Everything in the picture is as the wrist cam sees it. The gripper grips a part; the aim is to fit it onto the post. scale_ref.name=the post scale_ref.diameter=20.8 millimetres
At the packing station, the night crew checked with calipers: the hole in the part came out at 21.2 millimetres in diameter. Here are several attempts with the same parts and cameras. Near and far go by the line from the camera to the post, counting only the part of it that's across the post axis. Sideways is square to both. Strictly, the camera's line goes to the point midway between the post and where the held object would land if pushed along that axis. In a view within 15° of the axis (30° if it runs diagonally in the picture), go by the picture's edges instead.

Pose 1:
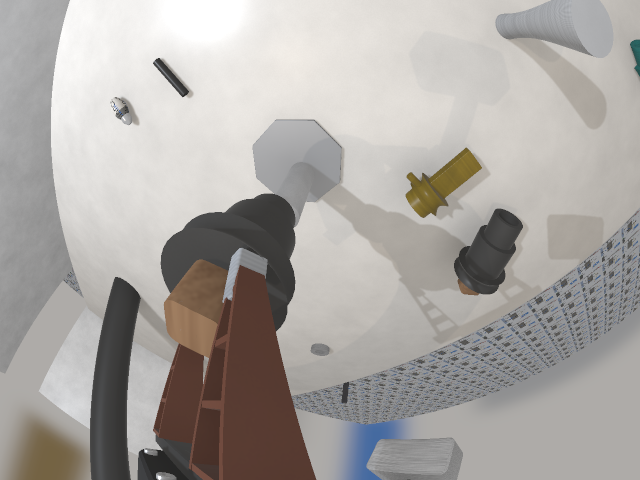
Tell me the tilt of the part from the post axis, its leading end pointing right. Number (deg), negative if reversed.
+5
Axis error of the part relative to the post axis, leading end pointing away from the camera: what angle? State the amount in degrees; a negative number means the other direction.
+9
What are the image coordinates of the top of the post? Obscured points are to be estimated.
(282, 218)

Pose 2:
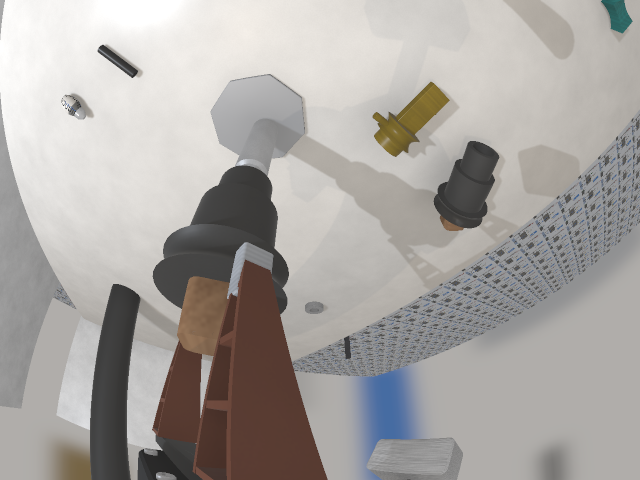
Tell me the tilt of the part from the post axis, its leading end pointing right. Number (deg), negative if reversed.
0
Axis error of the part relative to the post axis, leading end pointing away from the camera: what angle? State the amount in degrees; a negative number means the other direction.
0
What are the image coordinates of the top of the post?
(249, 175)

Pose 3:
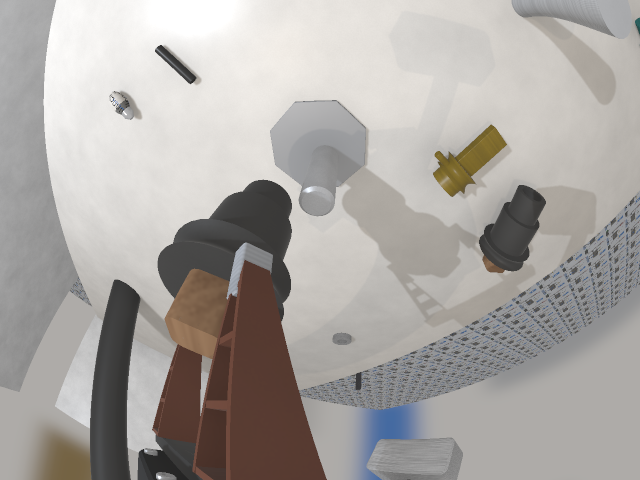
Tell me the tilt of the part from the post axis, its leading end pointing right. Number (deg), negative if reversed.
+3
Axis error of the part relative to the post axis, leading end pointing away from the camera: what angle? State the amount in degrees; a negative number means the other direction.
+2
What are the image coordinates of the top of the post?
(316, 203)

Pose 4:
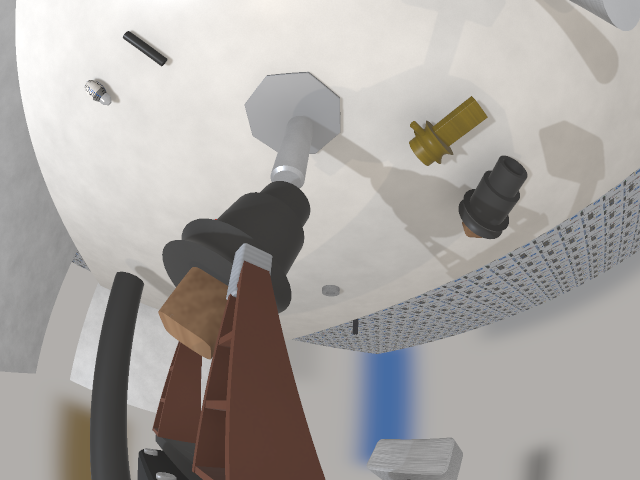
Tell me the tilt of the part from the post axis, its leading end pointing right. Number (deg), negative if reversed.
+18
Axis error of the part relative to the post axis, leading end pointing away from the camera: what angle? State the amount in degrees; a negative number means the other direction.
+11
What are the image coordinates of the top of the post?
(286, 181)

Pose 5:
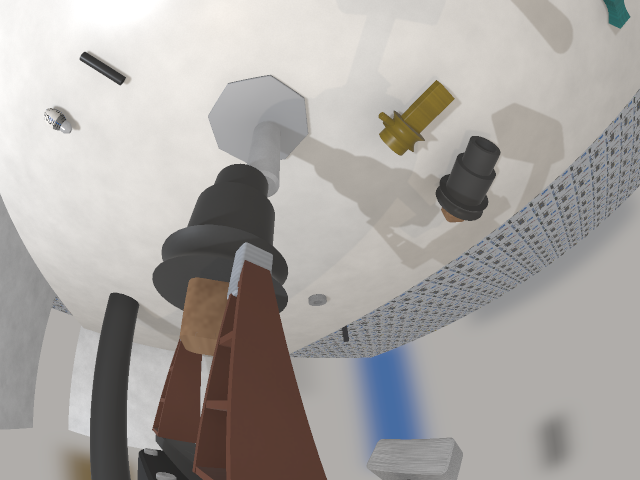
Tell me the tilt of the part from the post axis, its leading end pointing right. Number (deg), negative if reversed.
+3
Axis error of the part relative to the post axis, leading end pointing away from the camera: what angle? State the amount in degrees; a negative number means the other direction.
+2
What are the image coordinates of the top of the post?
(261, 187)

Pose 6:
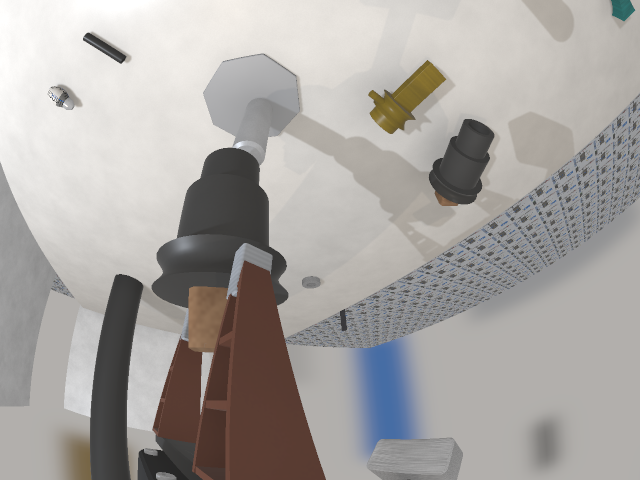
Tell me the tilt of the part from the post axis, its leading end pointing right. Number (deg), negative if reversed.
-5
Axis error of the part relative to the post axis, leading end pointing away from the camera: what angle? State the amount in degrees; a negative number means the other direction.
-5
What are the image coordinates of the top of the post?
(247, 157)

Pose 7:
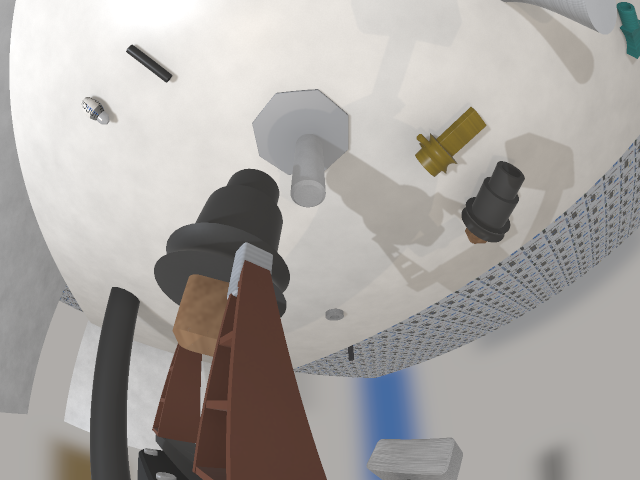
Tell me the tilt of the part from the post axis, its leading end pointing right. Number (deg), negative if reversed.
+4
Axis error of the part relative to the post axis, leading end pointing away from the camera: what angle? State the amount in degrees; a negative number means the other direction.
+1
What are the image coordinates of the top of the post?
(308, 196)

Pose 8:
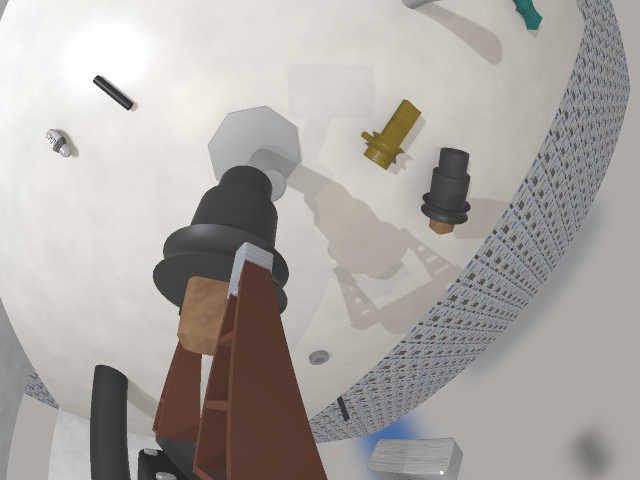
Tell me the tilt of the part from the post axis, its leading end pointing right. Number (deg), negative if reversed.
+13
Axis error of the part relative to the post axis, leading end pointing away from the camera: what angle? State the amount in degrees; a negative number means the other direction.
-16
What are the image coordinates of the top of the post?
(269, 187)
